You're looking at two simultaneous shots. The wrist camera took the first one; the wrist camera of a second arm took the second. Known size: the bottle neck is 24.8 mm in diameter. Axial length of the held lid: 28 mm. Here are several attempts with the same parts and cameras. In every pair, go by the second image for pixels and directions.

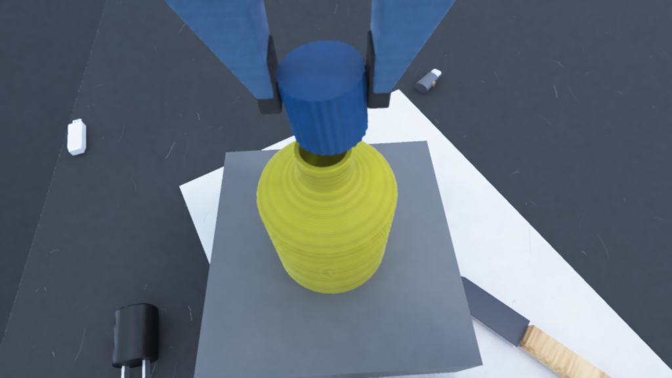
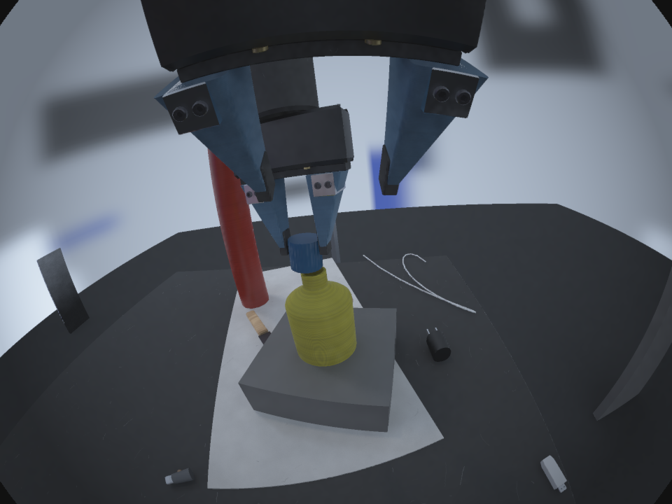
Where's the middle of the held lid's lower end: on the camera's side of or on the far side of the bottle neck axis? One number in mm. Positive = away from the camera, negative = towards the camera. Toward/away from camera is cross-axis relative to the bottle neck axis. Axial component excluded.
-3.1
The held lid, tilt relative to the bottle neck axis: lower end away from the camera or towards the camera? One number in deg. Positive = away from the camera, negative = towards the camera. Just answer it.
2
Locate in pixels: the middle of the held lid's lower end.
(306, 265)
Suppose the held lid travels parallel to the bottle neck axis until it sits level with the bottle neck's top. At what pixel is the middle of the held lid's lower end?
(308, 273)
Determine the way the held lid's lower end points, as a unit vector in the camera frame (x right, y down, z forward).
[0.04, 0.92, 0.39]

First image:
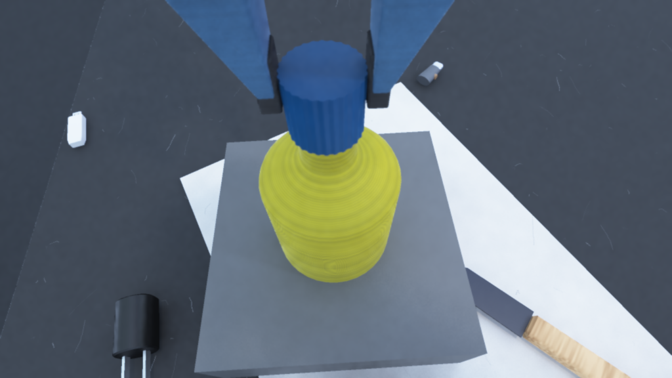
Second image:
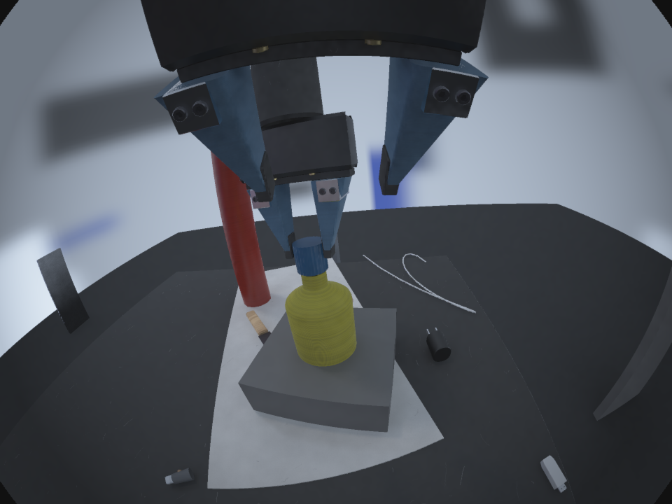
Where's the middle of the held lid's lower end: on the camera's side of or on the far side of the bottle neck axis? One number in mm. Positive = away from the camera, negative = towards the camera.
0.0
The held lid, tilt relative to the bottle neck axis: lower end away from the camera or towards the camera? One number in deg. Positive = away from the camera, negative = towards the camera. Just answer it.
0
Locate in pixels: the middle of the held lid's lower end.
(312, 268)
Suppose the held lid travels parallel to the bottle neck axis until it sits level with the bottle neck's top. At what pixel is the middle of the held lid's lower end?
(313, 270)
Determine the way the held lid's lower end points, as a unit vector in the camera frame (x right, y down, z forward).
[0.12, 0.92, 0.37]

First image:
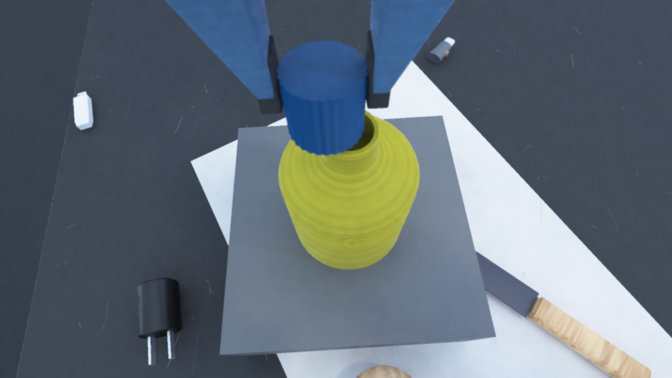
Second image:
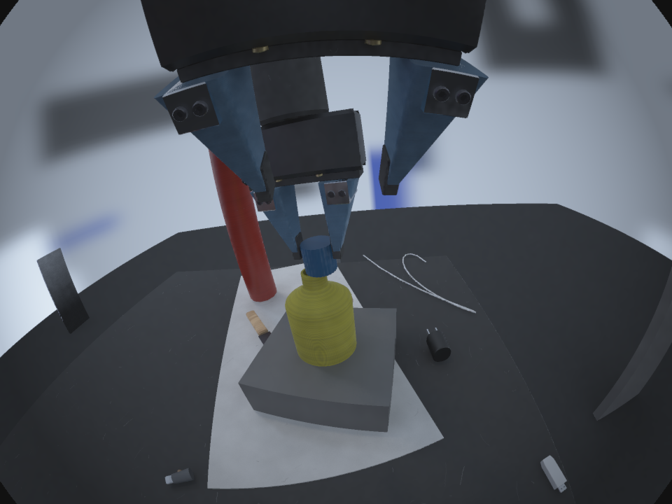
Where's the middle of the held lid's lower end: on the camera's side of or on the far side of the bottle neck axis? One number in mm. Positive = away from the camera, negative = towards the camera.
-4.1
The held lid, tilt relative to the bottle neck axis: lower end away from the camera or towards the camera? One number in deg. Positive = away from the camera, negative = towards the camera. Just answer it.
5
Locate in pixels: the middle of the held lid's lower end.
(321, 268)
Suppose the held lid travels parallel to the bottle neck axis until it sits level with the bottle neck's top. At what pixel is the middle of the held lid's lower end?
(321, 271)
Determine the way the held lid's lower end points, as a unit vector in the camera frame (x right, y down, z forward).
[0.14, 0.88, 0.45]
